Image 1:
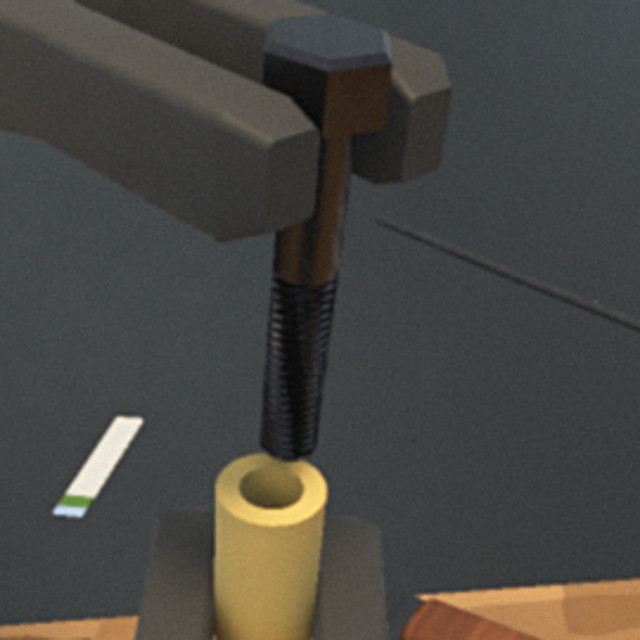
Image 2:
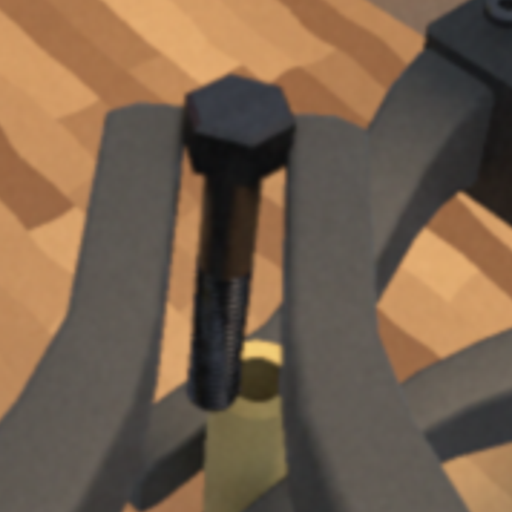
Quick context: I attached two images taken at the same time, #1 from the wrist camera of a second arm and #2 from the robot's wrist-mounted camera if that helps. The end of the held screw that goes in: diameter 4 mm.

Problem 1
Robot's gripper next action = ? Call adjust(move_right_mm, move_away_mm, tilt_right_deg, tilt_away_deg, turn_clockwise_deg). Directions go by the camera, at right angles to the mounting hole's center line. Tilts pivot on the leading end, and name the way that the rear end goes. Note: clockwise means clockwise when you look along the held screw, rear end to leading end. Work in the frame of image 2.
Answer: adjust(3.3, 2.0, -1, -3, 0)
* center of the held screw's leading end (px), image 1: (287, 444)
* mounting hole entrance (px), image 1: (271, 487)
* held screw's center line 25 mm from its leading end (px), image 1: (325, 72)
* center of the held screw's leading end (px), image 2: (212, 392)
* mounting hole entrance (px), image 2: (257, 379)
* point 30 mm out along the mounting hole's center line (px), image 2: (289, 69)
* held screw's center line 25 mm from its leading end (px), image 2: (238, 127)
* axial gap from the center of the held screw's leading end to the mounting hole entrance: 0.7 mm
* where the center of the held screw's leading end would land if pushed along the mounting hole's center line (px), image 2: (212, 398)
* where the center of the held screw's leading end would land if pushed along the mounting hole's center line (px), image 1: (287, 452)
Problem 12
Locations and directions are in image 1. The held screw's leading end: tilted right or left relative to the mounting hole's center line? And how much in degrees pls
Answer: left, 1.3°
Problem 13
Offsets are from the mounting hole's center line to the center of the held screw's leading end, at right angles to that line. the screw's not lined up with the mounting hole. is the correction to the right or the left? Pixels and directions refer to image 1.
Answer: to the left
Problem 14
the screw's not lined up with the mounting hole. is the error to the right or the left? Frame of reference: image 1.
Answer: to the right
